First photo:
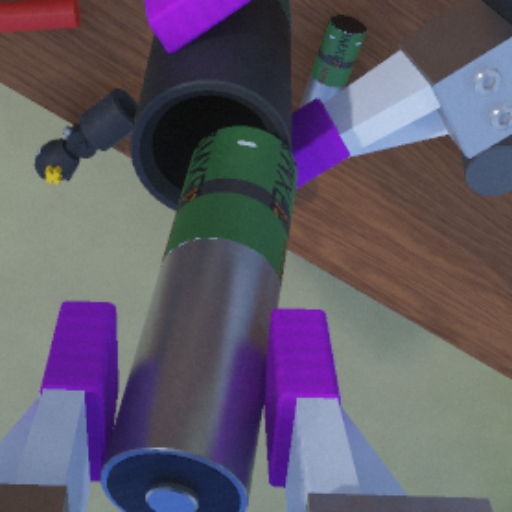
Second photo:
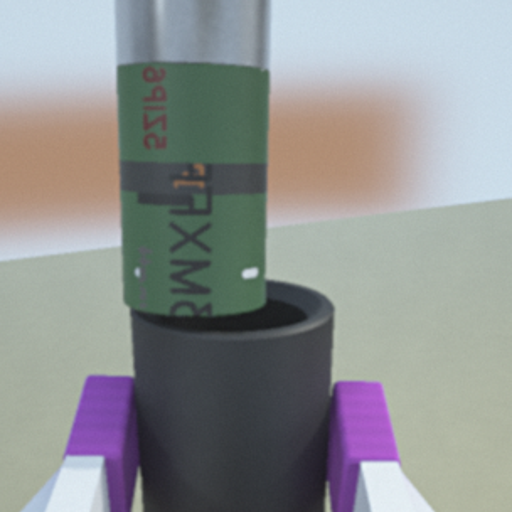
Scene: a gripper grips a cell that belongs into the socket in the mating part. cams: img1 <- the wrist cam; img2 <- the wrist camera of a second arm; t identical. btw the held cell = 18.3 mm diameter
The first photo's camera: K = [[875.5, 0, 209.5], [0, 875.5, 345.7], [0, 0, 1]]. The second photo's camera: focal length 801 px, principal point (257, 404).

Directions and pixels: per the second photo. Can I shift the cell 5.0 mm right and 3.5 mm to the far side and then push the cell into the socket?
No. Swing the cell's tail end 6° to the near side, pivoting on its tip. Then make that move, and push it straight in.

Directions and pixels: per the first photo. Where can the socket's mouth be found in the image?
(210, 155)

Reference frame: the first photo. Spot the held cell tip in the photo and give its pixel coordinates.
(244, 171)

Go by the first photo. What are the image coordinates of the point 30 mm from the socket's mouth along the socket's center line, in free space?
(198, 271)

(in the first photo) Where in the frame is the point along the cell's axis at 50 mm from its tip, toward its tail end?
(194, 398)

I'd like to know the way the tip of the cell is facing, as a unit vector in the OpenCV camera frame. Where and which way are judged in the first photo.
[0.16, -0.73, 0.66]

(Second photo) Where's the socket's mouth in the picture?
(232, 303)

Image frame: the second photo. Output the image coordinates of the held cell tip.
(194, 303)

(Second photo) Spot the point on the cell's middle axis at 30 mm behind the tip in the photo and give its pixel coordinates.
(193, 53)

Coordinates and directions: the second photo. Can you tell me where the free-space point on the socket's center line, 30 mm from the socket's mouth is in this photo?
(230, 61)

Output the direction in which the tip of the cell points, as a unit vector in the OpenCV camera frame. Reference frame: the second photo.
[-0.02, 0.95, 0.31]

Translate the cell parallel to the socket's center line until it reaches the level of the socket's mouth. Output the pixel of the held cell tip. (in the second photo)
(194, 311)

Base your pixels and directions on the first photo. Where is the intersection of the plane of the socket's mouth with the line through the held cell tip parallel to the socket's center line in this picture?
(244, 167)

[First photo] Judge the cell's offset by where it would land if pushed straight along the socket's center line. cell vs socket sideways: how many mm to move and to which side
5.8 mm, left
